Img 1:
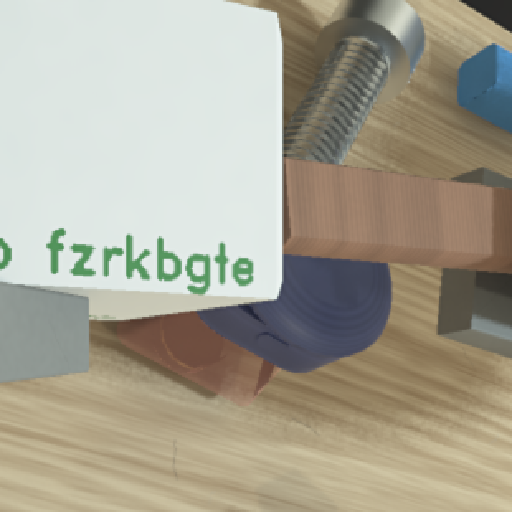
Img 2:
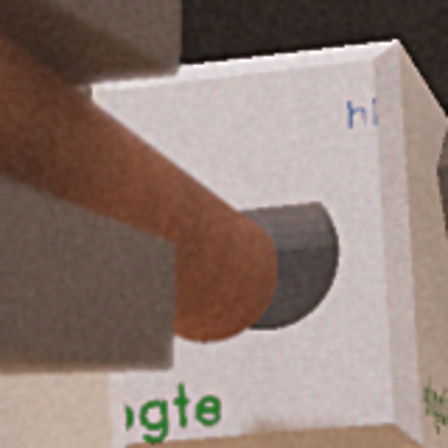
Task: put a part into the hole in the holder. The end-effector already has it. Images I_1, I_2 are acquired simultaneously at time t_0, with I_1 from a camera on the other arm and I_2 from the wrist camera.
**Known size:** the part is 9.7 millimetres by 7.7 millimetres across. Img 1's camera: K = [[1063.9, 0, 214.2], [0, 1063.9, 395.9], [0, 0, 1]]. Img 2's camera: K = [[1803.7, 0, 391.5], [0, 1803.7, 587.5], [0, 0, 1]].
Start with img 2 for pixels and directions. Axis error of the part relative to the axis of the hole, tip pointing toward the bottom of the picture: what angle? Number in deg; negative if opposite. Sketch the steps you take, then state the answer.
Tip at (207, 271)
30 mm back along its center line: (35, 169)
If it were straight, that would be at (35, 169)
The difference has a component of 0.0 px toward the bottom of the picture
At about 19.63 px/mm, that's 0.0 / 19.63 = 0.0 mm
Its tail end leans asin(0.0 / 30) = 0° that way
=> 0

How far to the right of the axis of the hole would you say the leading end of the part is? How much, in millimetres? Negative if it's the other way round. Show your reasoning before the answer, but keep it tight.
Tip at (207, 271), hole at (265, 254)
Gap along the axis ≈ 9.9 mm
Pushed straight in, it lands at (247, 295)
Its miss has a component of 17.5 px left
Scale that way ≈ 13.33 px/mm
Offset = 17.5 / 13.33 = 1.3 mm
=> -1.3

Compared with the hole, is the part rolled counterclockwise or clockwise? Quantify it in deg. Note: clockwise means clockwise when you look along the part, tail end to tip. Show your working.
Across its tip, its midline runs from (203, 328) to (211, 214)
Matched to the hole, that would run from (210, 328) to (204, 214)
So it's rolled about 7° clockwise
=> clockwise, 7°

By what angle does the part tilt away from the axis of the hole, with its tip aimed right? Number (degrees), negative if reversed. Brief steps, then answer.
Tip at (207, 271)
30 mm back along its center line: (35, 169)
If it were straight, that would be at (35, 169)
The difference has a component of 0.0 px right
At about 18.54 px/mm, that's 0.0 / 18.54 = 0.0 mm
Its tail end leans asin(0.0 / 30) = 0° that way
=> 0

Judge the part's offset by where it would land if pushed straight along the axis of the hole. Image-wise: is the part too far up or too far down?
Too far down

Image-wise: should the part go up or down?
Up

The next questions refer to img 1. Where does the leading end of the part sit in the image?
(272, 204)

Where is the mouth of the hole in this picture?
(202, 174)

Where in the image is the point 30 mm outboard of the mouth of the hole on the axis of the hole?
(438, 204)

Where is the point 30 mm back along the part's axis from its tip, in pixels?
(485, 228)

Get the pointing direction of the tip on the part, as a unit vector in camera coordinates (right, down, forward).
[-0.86, 0.00, -0.52]

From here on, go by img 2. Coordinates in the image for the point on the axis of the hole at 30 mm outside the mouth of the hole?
(125, 157)

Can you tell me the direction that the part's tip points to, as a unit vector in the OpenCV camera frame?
[0.19, 0.00, 0.98]

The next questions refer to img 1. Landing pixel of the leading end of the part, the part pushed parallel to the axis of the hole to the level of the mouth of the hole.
(187, 195)
